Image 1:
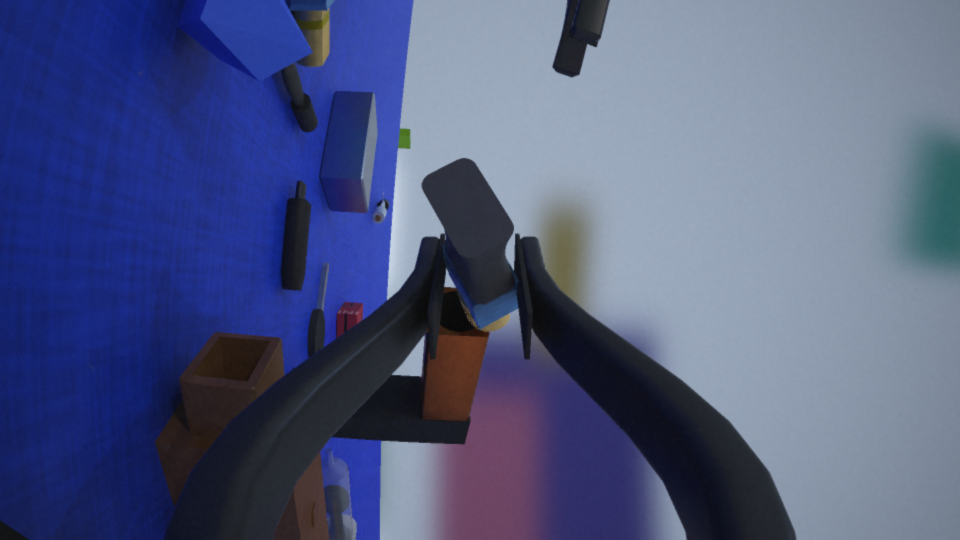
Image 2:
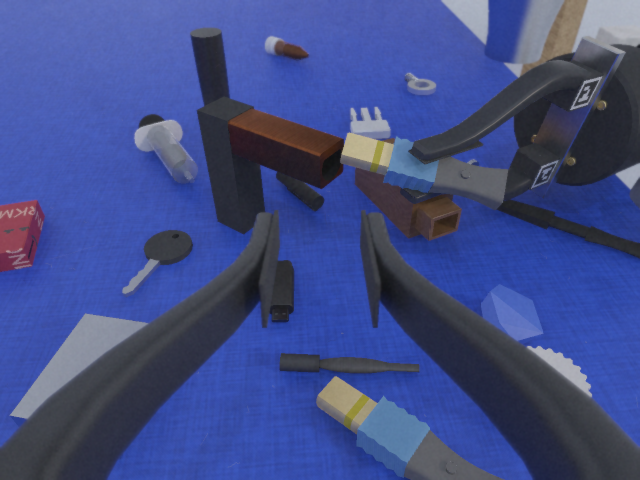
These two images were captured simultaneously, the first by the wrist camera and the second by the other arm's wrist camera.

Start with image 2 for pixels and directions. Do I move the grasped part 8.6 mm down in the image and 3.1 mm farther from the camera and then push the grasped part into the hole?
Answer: Not yet. Tilt the grasped part's tail end 4.4° down in the image and 26.8° closer to the camera, pivoting on its tip. Twist it 27.2° clockwise, as seen from its tail end. Then make that move, and slide it straight in.

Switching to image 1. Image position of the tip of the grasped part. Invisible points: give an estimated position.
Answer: (488, 309)

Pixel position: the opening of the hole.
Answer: (458, 310)

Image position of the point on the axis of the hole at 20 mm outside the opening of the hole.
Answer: (464, 266)

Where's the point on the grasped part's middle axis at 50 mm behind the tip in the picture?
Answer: (476, 251)

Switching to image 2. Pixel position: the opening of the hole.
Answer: (332, 163)

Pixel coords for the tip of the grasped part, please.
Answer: (343, 147)

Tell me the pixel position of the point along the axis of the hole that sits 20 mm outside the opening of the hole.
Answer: (369, 177)

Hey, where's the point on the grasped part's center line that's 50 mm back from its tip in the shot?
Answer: (451, 176)

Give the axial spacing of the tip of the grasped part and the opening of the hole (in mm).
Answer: 4.7 mm

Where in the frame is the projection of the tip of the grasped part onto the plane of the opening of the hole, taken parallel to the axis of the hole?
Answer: (335, 144)

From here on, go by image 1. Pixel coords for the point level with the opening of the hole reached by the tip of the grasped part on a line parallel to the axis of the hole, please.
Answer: (486, 318)

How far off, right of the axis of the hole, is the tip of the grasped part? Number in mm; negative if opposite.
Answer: 9.1

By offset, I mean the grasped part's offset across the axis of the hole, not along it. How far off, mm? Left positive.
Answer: -9.1 mm
